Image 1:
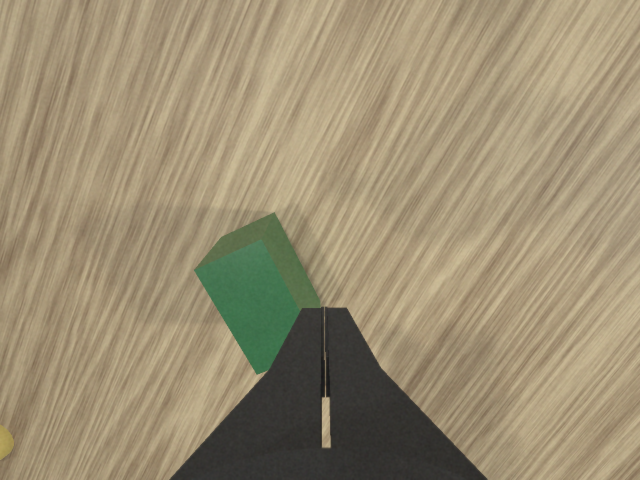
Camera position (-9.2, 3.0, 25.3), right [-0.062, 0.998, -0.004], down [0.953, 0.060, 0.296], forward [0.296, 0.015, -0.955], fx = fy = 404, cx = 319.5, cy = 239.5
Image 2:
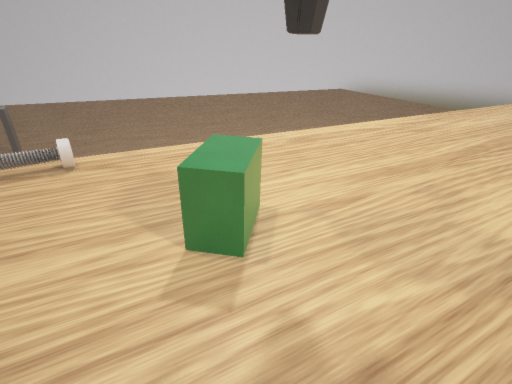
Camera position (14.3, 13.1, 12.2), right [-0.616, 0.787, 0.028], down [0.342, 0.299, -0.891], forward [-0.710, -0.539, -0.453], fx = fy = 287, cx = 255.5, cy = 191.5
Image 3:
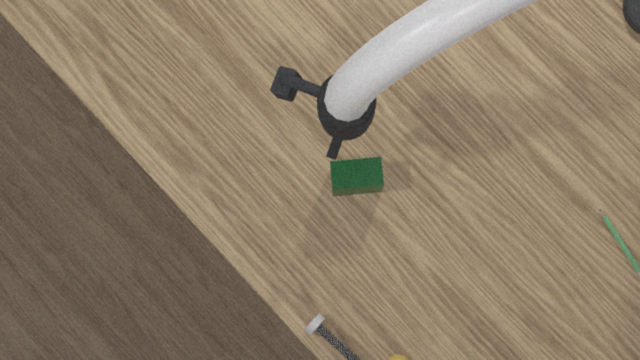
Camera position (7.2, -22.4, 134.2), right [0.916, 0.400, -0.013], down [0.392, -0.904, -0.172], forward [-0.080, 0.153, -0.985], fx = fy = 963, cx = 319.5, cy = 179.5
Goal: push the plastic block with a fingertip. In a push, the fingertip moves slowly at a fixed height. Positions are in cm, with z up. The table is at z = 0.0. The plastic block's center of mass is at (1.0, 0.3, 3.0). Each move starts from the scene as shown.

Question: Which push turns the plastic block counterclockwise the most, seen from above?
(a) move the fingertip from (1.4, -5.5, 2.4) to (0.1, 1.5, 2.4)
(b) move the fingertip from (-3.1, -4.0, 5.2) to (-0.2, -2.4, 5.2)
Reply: (b)

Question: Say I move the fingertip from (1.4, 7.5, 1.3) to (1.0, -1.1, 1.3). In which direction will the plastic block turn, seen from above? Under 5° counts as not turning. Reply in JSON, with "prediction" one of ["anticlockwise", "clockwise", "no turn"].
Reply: {"prediction": "clockwise"}

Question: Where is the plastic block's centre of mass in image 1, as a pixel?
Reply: (266, 288)

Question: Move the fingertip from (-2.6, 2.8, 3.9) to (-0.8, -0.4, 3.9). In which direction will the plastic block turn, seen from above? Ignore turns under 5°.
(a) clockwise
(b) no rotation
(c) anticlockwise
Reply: c

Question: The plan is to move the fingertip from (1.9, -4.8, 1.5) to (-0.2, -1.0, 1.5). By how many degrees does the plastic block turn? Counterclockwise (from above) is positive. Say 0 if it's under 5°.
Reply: -34

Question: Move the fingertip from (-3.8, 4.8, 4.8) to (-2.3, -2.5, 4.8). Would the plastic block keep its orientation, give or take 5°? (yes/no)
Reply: no
